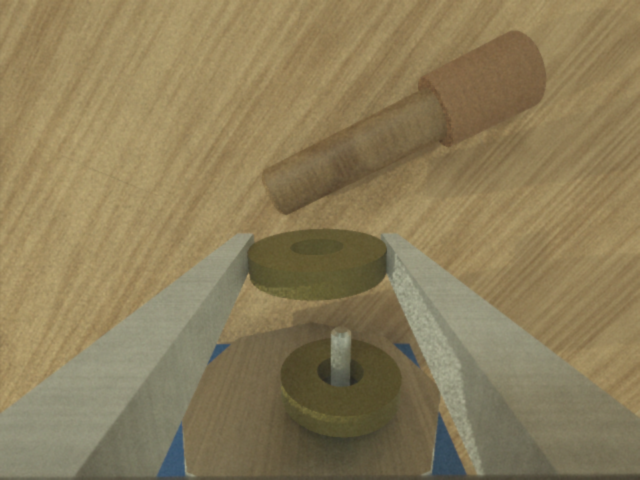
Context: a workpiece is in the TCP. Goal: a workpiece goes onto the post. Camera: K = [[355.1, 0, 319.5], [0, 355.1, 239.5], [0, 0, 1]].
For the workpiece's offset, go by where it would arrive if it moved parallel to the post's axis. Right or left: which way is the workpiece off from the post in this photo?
It's off to the left.
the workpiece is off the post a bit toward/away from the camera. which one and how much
toward, 3.1 mm
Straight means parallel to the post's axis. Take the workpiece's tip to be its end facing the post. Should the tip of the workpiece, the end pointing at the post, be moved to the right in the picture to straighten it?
No
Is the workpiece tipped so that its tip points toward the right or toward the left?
Its tip points toward the right.
